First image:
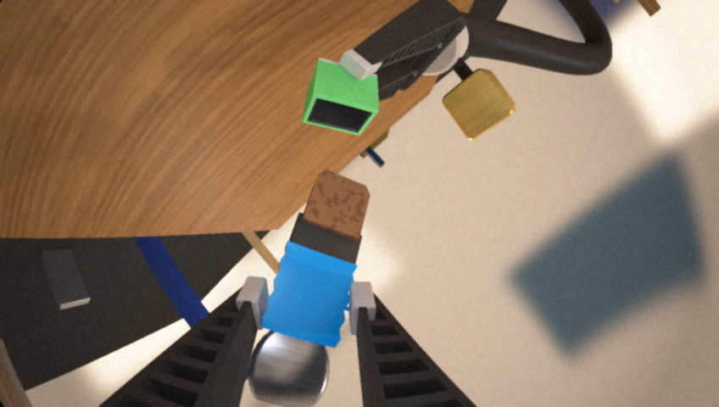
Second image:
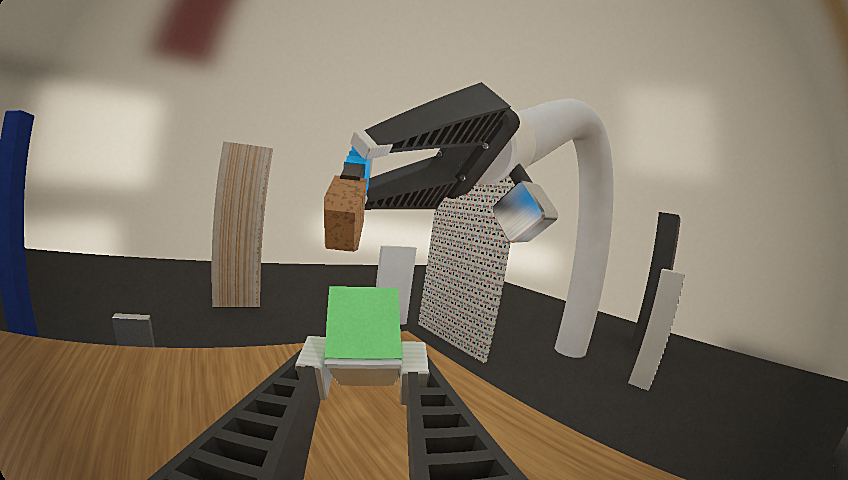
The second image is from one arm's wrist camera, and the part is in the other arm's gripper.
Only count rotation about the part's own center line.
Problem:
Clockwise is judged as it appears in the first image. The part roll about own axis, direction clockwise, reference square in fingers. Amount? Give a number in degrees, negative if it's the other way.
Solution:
16
